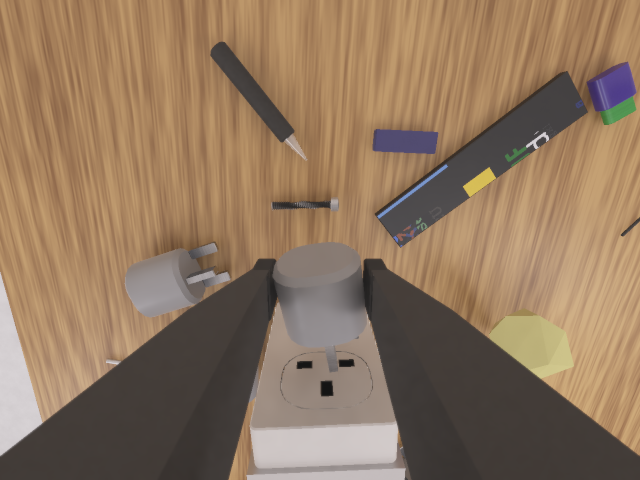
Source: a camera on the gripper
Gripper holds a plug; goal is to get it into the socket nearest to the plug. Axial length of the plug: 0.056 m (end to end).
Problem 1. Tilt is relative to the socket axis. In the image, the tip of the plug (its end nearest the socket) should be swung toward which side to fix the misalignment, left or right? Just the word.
left
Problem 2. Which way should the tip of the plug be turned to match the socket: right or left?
Left
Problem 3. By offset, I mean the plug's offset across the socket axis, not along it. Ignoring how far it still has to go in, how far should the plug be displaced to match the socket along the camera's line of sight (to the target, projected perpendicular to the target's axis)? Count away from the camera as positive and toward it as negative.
-4.4 mm
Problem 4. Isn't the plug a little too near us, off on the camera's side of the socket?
No
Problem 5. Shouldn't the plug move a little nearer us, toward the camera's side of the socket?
Yes
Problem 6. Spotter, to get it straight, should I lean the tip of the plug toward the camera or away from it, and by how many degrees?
Toward the camera, 9°
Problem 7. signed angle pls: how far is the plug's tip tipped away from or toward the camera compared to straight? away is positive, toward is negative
+9°
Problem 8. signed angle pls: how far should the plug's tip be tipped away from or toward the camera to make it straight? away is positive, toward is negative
-9°
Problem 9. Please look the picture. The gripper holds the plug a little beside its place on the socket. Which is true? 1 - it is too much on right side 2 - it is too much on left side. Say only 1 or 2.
1
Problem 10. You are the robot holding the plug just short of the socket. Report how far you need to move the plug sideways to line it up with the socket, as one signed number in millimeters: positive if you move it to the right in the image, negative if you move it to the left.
-3.6 mm
